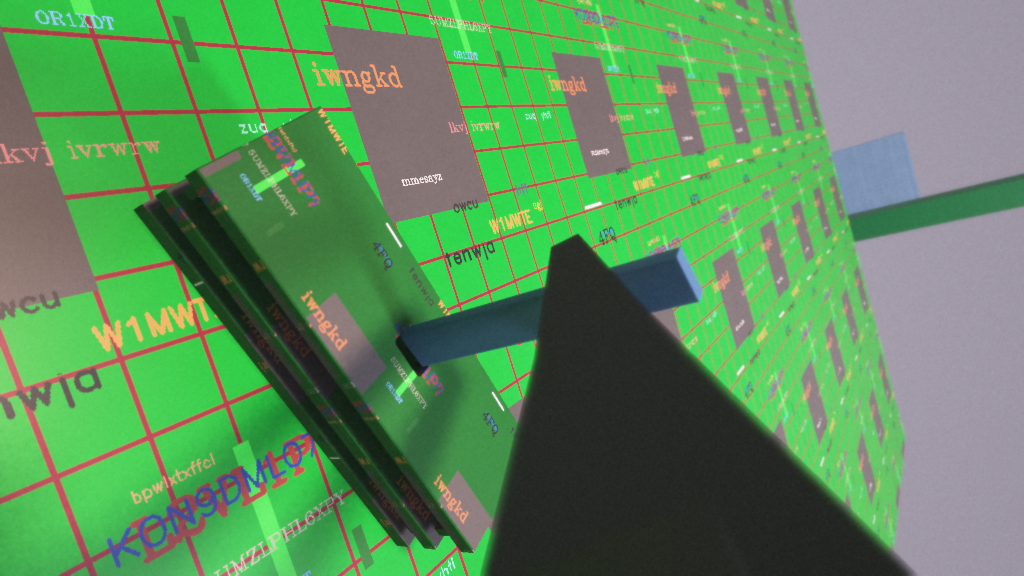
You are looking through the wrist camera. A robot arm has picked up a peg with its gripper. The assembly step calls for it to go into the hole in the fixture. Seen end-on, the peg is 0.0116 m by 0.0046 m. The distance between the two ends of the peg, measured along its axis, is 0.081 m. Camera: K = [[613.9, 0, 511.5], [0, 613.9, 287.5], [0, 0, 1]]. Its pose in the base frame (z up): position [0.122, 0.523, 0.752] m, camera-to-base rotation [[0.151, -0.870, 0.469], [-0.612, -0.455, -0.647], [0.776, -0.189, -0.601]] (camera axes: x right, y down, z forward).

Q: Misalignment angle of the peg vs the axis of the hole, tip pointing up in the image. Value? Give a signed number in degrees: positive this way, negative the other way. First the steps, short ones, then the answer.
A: Tip at (415, 346)
50 mm back along its center line: (563, 307)
If it were straight, that would be at (562, 318)
The difference has a component of 10.2 px up in the image
At about 4.31 px/mm, that's 10.2 / 4.31 = 2.4 mm
Its rear end leans asin(2.4 / 50) = 3° that way, so its tip points down in the image
Answer: -3
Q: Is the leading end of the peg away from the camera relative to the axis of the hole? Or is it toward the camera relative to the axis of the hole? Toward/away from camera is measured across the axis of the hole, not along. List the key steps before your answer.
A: Tip at (415, 346), hole at (412, 353)
Gap along the axis ≈ 0.4 mm
Pushed straight in, it lands at (414, 346)
Its miss has a component of 3.1 px away from the camera
Scale that way ≈ 2.65 px/mm
Offset = 3.1 / 2.65 = 1.2 mm
Answer: Away
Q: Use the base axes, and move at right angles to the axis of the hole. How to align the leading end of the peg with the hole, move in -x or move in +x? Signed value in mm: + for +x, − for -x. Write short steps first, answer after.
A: Move down in the image ≈ 1.7 mm, along [-0.86, -0.51, 0.00]
Move away from the camera ≈ -1.2 mm, along [0.51, -0.86, 0.00]
x: 1.7 × -0.86 + -1.2 × 0.51 = -2.1 mm
Answer: -2.1
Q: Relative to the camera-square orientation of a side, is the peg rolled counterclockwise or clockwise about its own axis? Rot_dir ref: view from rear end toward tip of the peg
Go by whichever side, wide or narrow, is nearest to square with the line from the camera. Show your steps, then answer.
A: Across its tip, its midline runs from (403, 330) to (426, 362)
Square to the camera, that would run from (410, 326) to (420, 366)
So it's rolled about 29° counterclockwise
Answer: Counterclockwise
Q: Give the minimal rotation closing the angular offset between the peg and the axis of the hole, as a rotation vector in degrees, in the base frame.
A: [0, -3, 0]
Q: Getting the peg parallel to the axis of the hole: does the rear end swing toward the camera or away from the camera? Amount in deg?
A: Toward, 1°
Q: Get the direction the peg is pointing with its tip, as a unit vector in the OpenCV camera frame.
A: [-0.78, 0.24, 0.58]
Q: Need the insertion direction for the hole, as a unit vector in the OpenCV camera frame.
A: [-0.78, 0.19, 0.60]
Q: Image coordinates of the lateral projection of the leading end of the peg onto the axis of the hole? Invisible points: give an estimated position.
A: (413, 353)
